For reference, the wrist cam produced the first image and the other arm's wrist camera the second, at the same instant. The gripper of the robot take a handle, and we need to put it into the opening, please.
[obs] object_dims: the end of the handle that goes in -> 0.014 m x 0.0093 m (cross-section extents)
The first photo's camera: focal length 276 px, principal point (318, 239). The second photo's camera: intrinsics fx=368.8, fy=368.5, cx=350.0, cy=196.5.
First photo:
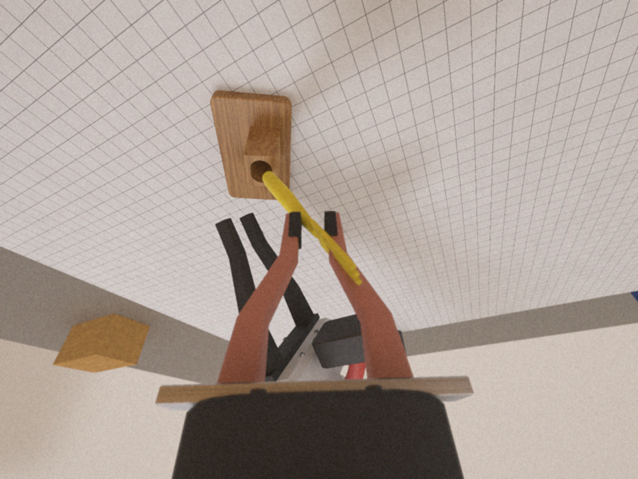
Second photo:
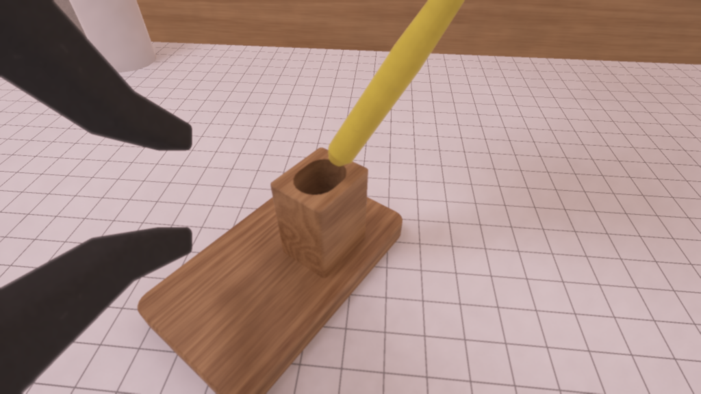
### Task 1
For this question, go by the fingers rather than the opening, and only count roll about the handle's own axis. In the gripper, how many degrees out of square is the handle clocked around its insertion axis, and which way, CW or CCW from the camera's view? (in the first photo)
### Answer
19° CCW
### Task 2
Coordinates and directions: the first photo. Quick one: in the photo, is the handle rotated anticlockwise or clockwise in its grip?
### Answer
It's rotated anticlockwise in its grip.
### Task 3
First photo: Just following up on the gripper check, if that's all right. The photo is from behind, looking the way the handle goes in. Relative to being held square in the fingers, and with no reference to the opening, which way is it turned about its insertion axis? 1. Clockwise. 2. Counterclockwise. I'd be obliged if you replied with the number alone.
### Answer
2
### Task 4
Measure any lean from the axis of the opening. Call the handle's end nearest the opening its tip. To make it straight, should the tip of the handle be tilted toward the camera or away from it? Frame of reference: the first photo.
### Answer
The tip should be tilted 23° toward the camera.
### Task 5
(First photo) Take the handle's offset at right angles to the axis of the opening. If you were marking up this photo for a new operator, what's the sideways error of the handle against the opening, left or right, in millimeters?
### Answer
Right, 5.6 mm
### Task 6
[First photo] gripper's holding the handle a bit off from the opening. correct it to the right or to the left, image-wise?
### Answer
to the left
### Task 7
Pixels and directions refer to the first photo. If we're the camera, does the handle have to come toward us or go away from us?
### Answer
away from us
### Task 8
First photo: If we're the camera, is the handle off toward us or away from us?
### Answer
toward us
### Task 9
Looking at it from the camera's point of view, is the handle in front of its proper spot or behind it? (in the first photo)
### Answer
front
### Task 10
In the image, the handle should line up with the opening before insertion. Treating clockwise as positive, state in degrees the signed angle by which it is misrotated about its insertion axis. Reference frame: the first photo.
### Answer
-21°
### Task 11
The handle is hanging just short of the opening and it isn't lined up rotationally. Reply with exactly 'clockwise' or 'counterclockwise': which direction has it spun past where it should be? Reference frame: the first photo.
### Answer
counterclockwise
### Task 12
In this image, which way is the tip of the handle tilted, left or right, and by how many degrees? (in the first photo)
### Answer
Left, 20 degrees
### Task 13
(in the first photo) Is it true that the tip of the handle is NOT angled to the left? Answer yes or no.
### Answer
no
